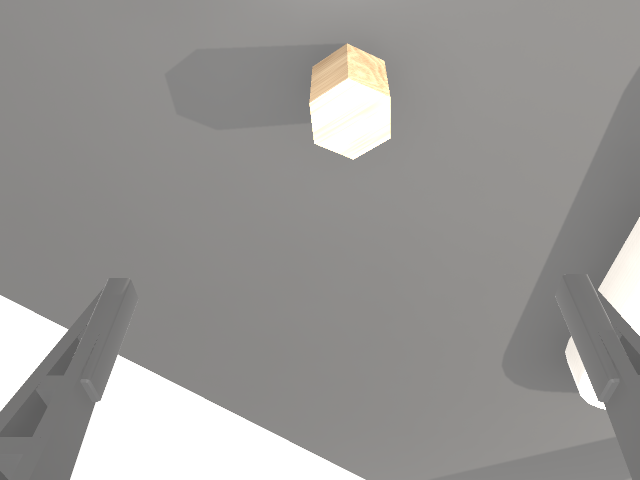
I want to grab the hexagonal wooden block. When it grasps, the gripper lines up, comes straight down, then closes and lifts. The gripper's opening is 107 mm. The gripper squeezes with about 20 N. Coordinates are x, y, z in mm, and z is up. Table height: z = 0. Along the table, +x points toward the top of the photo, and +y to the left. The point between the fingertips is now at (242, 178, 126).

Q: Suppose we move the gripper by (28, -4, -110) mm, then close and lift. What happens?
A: The fingers miss it, and close on air.
